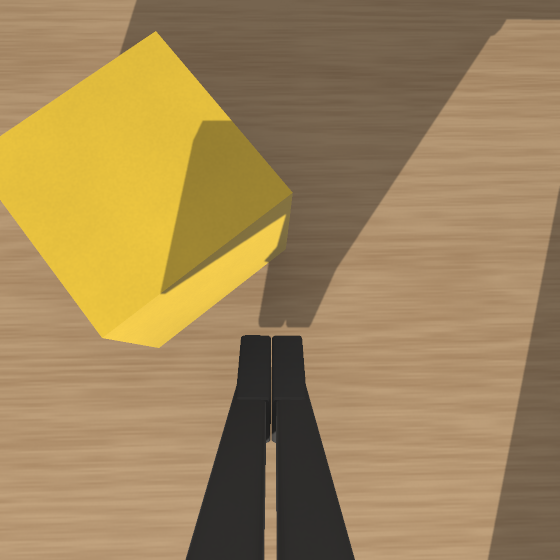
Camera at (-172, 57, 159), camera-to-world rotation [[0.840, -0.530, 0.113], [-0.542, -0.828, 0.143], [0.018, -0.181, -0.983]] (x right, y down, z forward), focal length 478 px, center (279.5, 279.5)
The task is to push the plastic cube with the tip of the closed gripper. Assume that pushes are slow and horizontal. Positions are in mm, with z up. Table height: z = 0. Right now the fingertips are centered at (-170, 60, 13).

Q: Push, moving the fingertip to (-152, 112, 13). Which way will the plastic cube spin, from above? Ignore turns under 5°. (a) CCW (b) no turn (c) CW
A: a

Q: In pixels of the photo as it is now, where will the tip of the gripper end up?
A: (230, 188)

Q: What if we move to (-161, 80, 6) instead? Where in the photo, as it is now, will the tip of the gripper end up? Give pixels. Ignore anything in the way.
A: (261, 288)

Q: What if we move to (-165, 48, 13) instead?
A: (308, 380)
